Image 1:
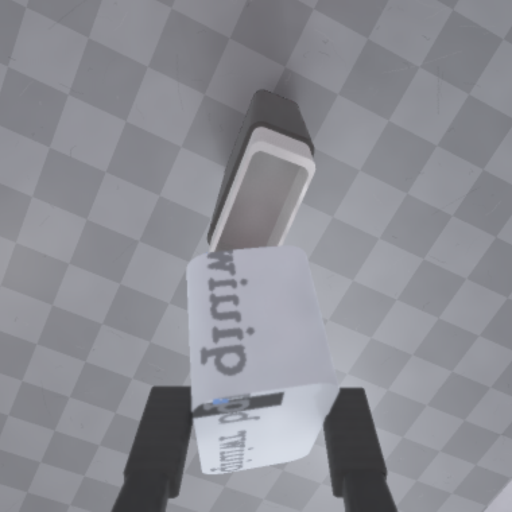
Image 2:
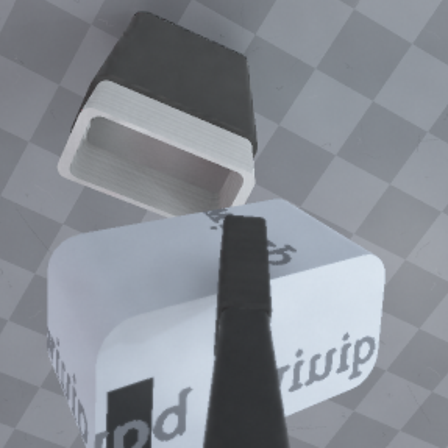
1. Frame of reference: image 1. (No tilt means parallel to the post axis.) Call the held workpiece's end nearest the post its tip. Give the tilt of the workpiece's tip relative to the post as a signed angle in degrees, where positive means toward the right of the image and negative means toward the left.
-10°
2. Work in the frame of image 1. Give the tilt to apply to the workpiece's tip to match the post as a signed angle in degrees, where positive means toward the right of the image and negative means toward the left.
+10°
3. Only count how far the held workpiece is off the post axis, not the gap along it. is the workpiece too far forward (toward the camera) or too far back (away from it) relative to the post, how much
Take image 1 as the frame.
too far back, 10.1 mm
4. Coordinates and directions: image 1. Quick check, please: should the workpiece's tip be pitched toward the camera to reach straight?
No
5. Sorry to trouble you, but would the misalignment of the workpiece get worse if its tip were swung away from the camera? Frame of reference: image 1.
No
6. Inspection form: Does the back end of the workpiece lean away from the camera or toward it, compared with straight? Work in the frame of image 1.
The back end leans 28° away from the camera.
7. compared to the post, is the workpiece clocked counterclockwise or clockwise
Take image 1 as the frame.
counterclockwise
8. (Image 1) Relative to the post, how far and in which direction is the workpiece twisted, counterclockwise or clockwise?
It's twisted 20° counterclockwise.
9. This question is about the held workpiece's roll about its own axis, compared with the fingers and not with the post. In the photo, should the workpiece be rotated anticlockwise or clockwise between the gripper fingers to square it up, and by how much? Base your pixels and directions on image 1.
It should be rotated 2° anticlockwise between the fingers.
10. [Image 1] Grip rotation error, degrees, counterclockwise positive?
-2°
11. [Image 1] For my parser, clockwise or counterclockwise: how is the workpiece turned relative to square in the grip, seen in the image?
clockwise
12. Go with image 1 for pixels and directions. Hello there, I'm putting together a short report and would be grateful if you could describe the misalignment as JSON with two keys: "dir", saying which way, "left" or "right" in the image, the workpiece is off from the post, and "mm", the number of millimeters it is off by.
{"dir": "left", "mm": 2.5}
